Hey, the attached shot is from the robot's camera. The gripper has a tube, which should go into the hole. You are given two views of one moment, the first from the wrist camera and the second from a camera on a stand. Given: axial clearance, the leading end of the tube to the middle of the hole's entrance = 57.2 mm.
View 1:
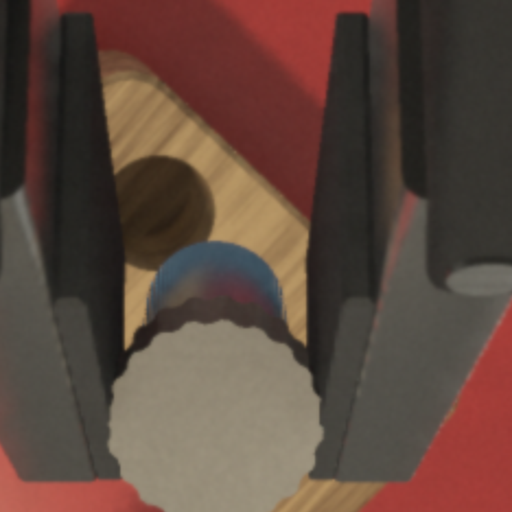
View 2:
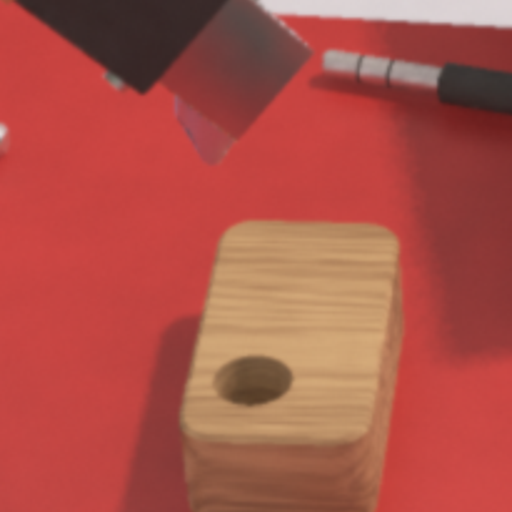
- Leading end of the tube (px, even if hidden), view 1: (215,279)
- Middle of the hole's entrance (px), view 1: (157,214)
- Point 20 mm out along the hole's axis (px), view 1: (180,247)
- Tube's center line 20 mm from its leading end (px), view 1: (215,330)
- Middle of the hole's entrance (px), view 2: (252,380)
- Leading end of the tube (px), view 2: (211,159)
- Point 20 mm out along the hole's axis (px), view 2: (244,300)
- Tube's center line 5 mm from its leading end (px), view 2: (212,139)
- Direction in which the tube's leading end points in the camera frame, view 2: [-0.09, 0.60, 0.79]
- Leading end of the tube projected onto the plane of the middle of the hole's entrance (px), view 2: (236,396)
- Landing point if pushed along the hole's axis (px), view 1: (142,174)
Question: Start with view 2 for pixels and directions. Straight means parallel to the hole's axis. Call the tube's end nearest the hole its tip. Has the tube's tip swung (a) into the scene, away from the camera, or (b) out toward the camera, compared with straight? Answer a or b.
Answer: a
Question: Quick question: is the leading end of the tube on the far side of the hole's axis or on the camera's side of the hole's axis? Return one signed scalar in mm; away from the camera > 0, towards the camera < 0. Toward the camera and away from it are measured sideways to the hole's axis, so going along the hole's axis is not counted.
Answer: -4.7
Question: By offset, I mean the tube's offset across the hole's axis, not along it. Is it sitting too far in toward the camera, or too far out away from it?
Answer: Too far in toward the camera
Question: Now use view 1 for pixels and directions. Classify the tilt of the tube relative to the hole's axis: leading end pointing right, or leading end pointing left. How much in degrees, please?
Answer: 10.2 degrees right
